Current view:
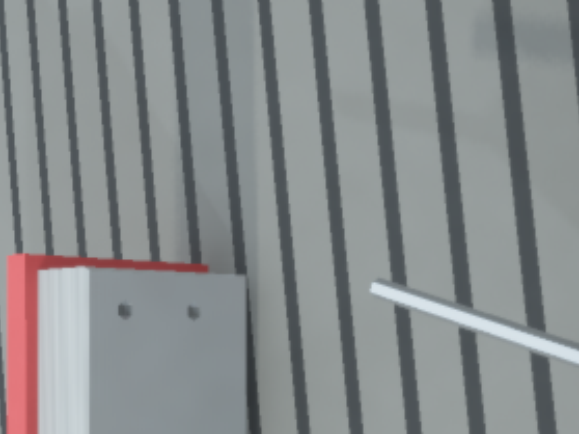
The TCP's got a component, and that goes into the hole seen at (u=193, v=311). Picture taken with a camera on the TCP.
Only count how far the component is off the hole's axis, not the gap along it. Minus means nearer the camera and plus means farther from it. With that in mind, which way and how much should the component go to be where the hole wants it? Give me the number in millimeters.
+6.7 mm
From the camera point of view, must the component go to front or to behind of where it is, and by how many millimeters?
To behind, 6.7 mm
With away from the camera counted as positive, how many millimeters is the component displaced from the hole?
-6.7 mm
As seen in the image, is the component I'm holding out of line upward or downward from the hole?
upward
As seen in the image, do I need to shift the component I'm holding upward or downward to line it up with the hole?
downward
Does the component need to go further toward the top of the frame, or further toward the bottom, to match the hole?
Further toward the bottom
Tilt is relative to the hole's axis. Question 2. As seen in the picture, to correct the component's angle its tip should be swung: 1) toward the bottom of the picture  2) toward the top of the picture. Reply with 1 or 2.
1
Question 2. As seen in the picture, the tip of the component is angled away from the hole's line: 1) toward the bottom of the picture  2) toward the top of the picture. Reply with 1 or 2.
2
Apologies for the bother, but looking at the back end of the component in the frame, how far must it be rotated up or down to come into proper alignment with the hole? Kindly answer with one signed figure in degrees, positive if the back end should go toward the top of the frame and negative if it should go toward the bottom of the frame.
+18°
